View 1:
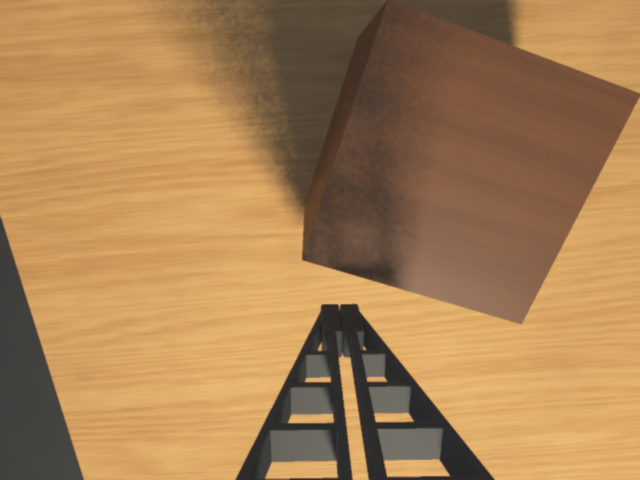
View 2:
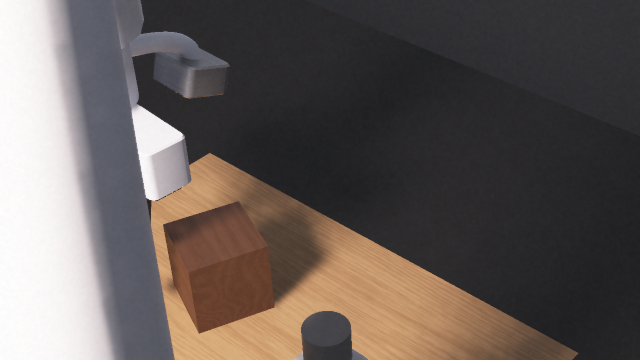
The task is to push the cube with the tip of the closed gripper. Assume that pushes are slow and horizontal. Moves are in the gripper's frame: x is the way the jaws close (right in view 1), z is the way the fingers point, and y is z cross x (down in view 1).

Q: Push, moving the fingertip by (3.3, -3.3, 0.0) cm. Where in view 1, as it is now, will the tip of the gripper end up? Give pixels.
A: (442, 226)

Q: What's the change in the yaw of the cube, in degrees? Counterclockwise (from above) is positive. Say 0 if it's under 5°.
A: 22

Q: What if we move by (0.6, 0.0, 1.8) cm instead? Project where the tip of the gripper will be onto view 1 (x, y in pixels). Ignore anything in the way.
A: (352, 293)

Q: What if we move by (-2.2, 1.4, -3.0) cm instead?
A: (271, 407)
